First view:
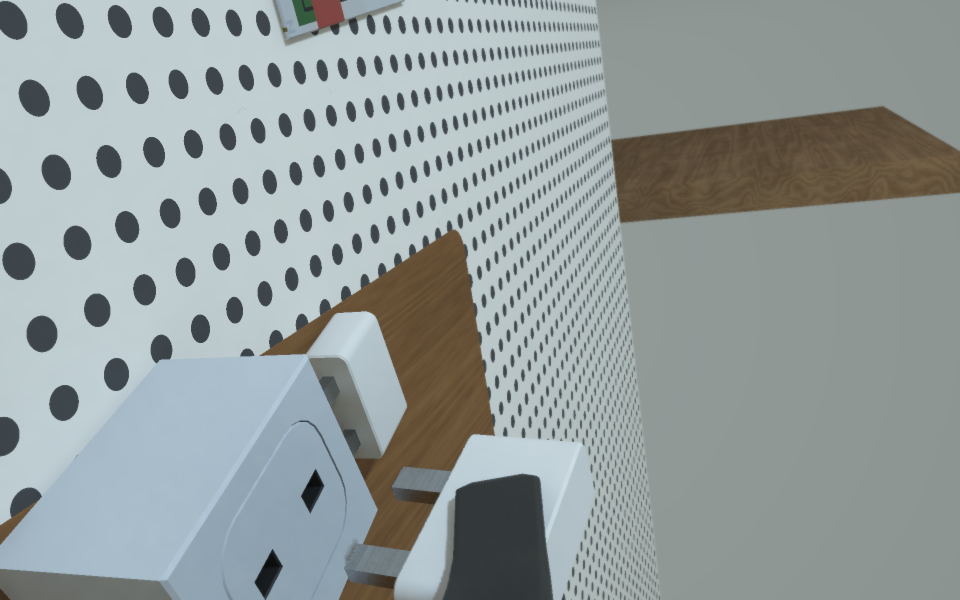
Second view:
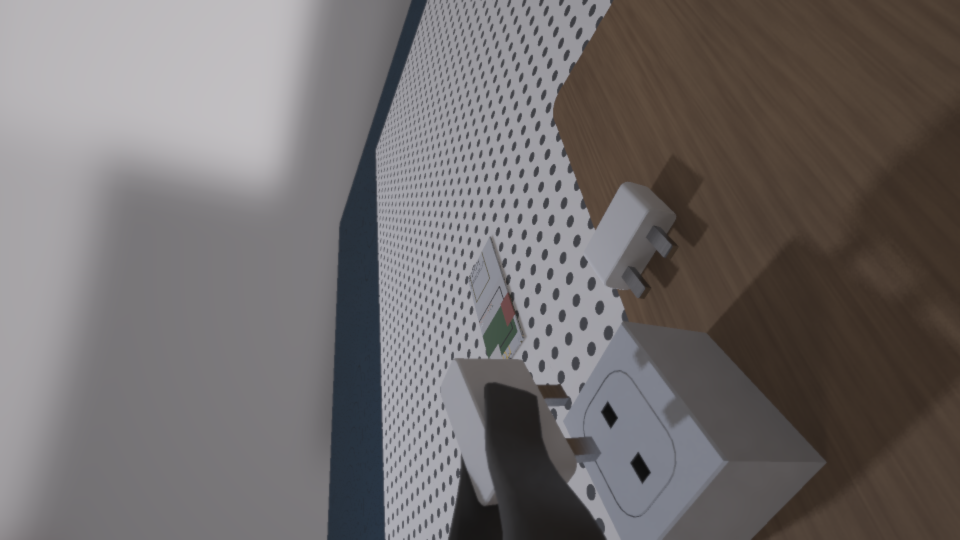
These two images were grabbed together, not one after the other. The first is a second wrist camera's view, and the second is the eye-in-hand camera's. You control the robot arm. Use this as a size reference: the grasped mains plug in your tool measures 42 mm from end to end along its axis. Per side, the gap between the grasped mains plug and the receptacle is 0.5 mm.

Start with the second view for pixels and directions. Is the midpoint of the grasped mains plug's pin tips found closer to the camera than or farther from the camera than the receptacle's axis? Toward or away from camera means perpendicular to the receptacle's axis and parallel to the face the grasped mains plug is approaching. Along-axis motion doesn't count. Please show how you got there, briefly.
The second view: leading end at (578, 420), receptacle at (624, 439)
The first view: leading end at (376, 520), receptacle at (292, 530)
Let g be the gap along the axis, d the offset away from the second view's camera, and s the offset downward in the second view
s ≈ -5.6 mm
In the second view it looks 14.3 mm out along the axis: 0.77 g + 0.64 d + 0.01 s = 14.3
In the first view it looks -2.8 mm across the axis (down is positive): -0.98 d + 0.18 s = -2.8
Solving: g = 17.1 mm, d = 1.8 mm
So: farther
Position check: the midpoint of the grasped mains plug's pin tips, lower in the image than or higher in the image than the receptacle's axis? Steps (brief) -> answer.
Leading end at (578, 420), receptacle at (624, 439)
Gap along the axis ≈ 17.1 mm
Pushed straight in, it lands at (619, 422)
Its miss has a component of 17.3 px up in the image
Scale that way ≈ 3.07 px/mm
Offset = 17.3 / 3.07 = 5.6 mm
So: higher
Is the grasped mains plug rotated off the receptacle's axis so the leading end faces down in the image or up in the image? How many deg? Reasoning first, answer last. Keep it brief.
Leading end at (578, 420)
30 mm back along its center line: (500, 424)
If it were straight, that would be at (497, 416)
The difference has a component of 7.6 px down in the image
At about 3.4 px/mm, that's 7.6 / 3.4 = 2.2 mm
Its back end leans asin(2.2 / 30) = 4° that way, so its leading end points up in the image
So: 4° up
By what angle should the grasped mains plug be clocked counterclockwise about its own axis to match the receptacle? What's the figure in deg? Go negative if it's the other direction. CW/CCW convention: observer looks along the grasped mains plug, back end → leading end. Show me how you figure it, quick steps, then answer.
Across its leading end, its midline runs from (559, 388) to (599, 457)
Matched to the receptacle, that would run from (558, 389) to (600, 456)
So it's rolled about 2° clockwise
So: 2
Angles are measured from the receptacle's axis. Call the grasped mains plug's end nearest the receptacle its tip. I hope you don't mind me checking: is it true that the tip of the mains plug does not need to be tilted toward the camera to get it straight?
No
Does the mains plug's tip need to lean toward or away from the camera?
It needs to lean toward the camera.
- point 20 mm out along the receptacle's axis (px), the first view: (376, 534)
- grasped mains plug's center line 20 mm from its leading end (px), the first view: (461, 531)
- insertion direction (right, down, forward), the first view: [-0.94, 0.06, 0.34]
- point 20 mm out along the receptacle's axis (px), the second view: (574, 438)
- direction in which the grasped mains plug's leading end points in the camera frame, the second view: [0.88, 0.10, 0.47]
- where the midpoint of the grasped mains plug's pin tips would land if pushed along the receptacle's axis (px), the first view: (306, 517)
